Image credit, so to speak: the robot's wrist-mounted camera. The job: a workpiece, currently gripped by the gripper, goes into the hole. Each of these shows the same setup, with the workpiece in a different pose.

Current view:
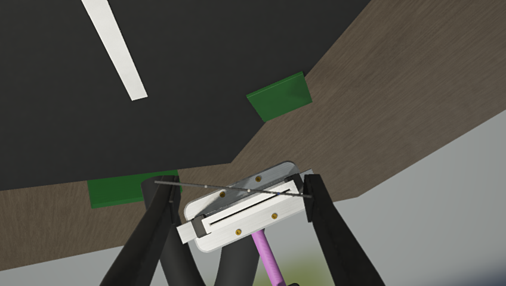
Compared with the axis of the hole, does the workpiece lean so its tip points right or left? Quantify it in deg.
Right, 3 degrees
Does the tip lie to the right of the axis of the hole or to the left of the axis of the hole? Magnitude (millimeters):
Right, 0.1 mm
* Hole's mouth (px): (250, 206)
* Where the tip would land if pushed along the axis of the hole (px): (250, 191)
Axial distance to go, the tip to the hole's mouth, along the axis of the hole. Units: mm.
Hard to tell from nearly end-on: roughly 18 to 45 mm. A side view would help.

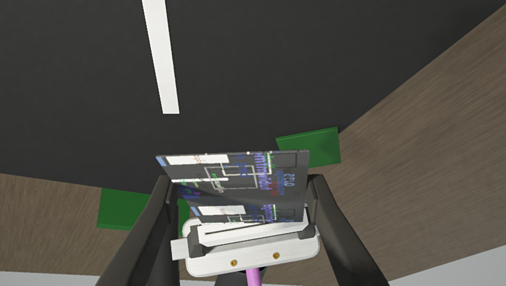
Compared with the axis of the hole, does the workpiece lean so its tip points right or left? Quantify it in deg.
Right, 3 degrees
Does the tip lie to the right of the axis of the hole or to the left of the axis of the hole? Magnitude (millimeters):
0.0 mm
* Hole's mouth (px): (252, 225)
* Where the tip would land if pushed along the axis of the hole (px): (252, 225)
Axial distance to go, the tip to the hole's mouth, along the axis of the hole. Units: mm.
Hard to tell from nearly end-on: roughly 1 to 26 mm. A side view would help.

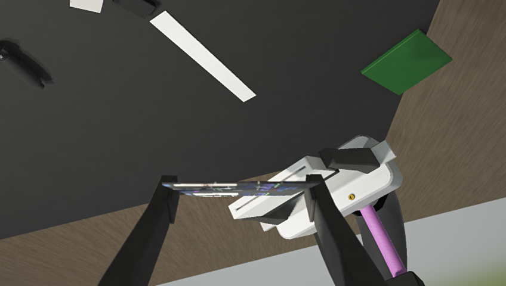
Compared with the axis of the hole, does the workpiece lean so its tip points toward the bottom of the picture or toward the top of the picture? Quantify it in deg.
Down, 3 degrees
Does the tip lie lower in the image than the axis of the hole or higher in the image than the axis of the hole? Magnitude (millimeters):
Lower, 3.5 mm
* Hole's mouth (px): (268, 188)
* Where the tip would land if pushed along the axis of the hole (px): (265, 194)
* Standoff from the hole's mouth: 26.3 mm

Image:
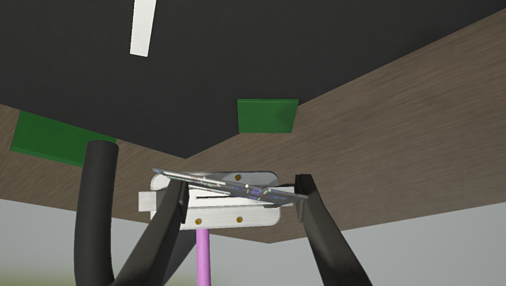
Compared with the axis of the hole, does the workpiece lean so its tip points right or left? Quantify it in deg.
Right, 10 degrees
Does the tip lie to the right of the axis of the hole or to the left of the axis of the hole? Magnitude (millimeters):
Left, 7.1 mm
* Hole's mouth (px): (243, 196)
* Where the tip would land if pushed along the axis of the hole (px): (231, 196)
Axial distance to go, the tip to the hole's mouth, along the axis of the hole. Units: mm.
Hard to tell from nearly end-on: roughly 3 to 27 mm. A side view would help.

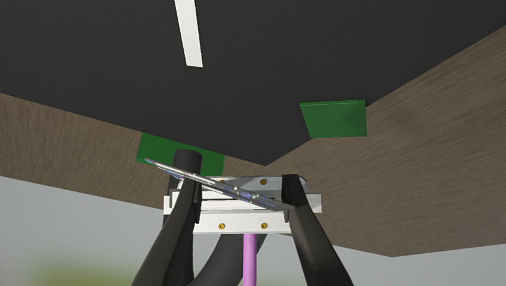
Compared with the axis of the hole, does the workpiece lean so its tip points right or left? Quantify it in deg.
Left, 7 degrees
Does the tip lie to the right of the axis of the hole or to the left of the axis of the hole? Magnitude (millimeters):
Right, 2.1 mm
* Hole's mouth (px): (226, 199)
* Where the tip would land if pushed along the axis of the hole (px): (229, 196)
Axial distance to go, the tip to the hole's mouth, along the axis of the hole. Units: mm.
Hard to tell from nearly end-on: roughly 0 to 19 mm. A side view would help.
